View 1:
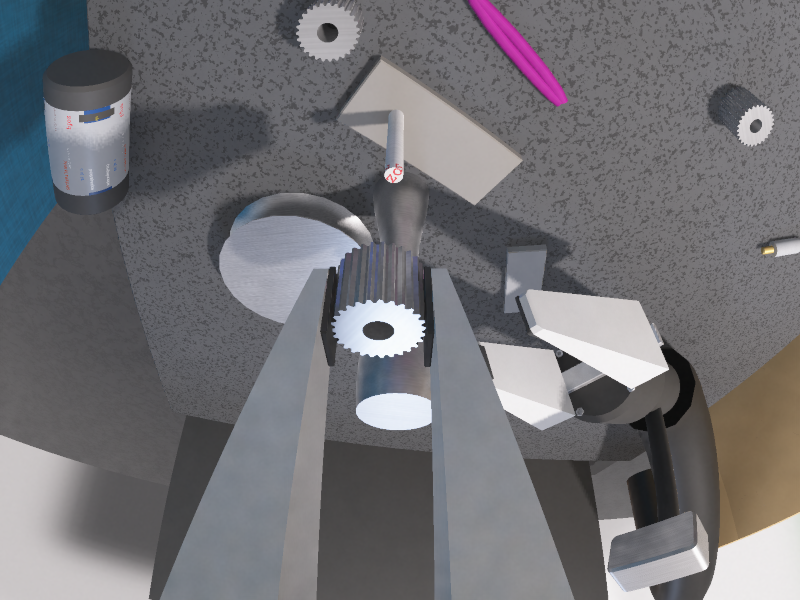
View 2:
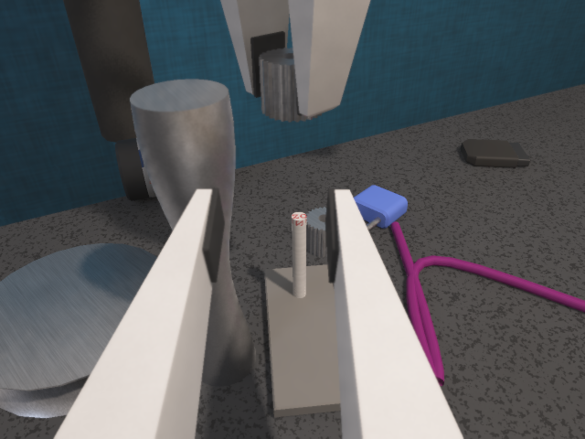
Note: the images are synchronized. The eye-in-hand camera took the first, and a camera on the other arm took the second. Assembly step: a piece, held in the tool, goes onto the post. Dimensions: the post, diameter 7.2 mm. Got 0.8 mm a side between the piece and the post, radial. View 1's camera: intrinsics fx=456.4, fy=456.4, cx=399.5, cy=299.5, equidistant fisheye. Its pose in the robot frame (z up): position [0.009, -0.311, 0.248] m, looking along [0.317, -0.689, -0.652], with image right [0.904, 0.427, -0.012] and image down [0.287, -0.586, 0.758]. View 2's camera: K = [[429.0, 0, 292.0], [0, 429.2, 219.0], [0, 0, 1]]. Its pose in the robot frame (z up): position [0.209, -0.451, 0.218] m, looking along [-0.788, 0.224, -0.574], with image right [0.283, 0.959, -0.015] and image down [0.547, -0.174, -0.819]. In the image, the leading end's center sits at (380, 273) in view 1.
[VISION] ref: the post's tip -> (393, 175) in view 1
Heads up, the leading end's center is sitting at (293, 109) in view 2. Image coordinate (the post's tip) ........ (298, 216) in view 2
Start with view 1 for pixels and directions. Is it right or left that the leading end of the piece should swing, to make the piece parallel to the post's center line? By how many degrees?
1 degree right
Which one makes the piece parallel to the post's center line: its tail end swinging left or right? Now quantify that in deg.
1 degree left
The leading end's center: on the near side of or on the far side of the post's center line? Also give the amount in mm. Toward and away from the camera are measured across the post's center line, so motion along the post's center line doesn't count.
0.4 mm to the far side
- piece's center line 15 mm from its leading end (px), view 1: (379, 312)
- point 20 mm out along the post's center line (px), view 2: (298, 179)
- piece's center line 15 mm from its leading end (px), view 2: (292, 72)
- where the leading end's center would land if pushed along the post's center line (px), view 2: (294, 214)
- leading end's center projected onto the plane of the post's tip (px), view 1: (386, 176)
